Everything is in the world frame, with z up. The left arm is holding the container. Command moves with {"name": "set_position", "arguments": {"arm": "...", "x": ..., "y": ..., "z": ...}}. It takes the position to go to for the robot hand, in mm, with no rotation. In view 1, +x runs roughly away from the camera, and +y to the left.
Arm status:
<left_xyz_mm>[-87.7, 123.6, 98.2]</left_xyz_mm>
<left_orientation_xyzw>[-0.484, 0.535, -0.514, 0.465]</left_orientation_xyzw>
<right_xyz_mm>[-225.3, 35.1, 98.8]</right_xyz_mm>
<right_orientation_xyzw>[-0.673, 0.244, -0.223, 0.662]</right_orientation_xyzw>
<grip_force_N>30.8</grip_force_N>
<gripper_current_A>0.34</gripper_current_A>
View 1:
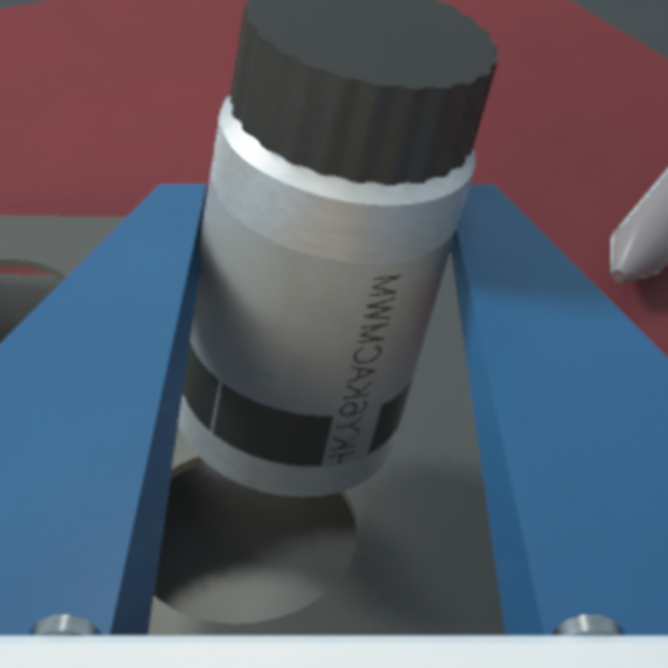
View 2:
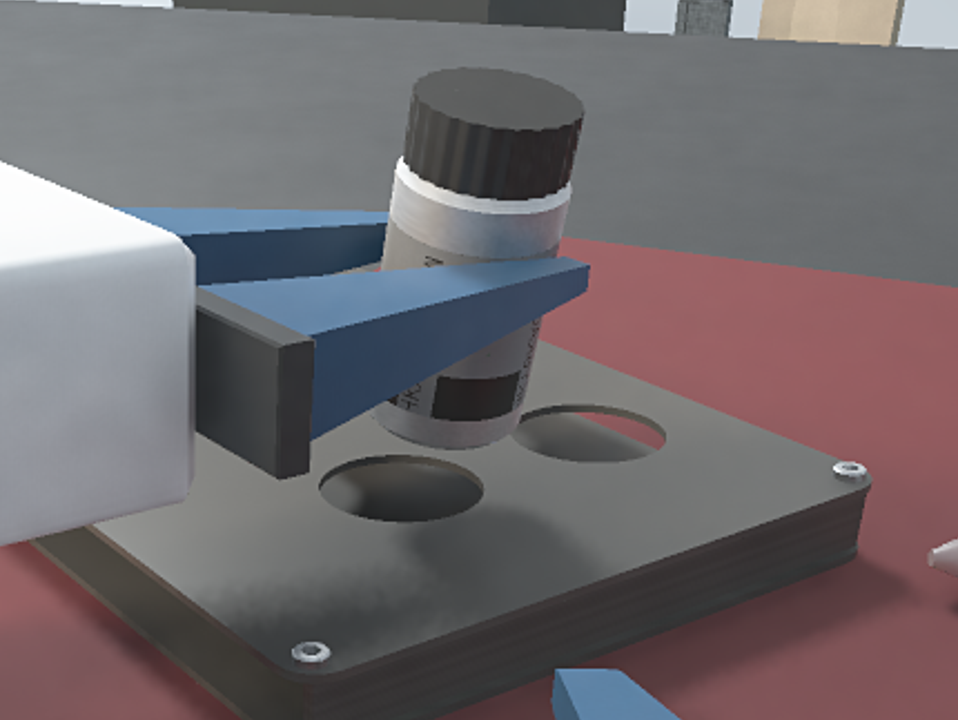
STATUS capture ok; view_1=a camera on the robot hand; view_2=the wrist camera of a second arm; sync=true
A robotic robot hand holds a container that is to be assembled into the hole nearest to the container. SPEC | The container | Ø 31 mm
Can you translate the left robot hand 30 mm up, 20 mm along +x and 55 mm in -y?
{"name": "set_position", "arguments": {"arm": "left", "x": -67.7, "y": 68.6, "z": 128.2}}
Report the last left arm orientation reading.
[-0.484, 0.535, -0.514, 0.465]
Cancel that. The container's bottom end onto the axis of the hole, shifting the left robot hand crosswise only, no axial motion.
{"name": "set_position", "arguments": {"arm": "left", "x": -90.8, "y": 130.2, "z": 98.2}}
